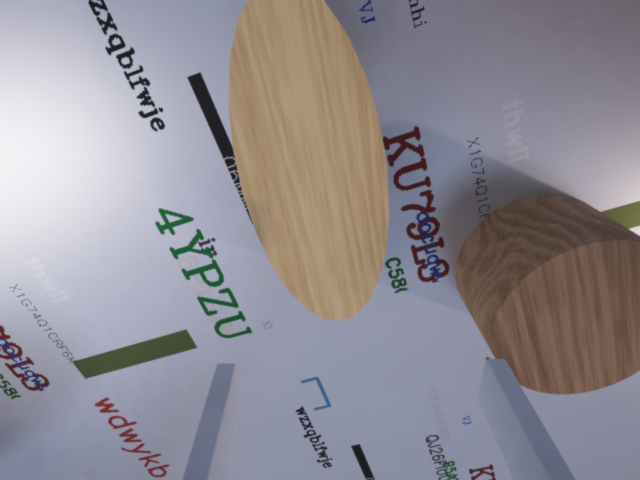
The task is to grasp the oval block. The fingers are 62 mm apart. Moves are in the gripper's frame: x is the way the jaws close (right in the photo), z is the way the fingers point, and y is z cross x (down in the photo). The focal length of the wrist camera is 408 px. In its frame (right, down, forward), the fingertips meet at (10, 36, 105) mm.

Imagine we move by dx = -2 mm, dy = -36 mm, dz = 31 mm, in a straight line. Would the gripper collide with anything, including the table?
No.

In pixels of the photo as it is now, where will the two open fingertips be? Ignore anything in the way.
(238, 207) and (455, 204)

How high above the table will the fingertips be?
39 mm

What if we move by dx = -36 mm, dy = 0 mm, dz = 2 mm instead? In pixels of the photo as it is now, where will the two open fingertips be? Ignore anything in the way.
(104, 379) and (341, 375)

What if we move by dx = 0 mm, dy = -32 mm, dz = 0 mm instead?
(223, 276) and (502, 271)

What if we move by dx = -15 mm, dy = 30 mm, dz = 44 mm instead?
(226, 355) and (387, 352)

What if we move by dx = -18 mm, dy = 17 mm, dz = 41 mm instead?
(212, 332) and (382, 329)

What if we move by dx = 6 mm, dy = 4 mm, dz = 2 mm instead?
(263, 387) and (496, 383)

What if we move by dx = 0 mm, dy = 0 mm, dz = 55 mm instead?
(262, 271) and (426, 269)

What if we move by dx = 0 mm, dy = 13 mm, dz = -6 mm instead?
(240, 436) and (480, 432)
